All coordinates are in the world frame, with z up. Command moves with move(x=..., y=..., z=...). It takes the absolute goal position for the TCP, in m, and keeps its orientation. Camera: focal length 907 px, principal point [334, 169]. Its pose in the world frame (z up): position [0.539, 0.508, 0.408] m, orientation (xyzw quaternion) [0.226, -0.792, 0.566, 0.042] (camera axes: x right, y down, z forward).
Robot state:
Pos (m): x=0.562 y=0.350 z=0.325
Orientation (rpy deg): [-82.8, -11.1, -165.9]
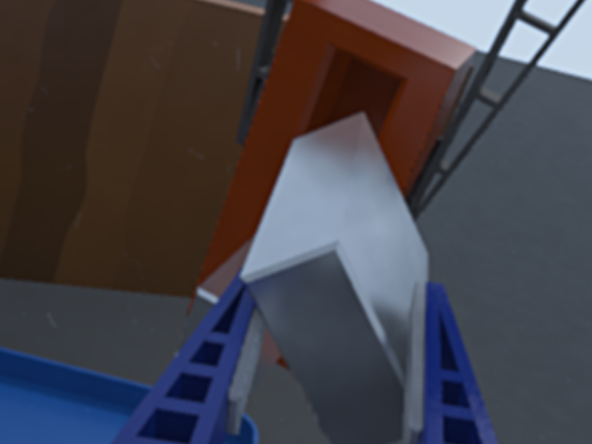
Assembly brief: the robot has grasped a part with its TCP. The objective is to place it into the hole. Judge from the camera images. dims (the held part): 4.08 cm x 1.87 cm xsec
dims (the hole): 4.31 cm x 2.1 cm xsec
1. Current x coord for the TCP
0.562 m

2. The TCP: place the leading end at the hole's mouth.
move(x=0.580, y=0.318, z=0.327)
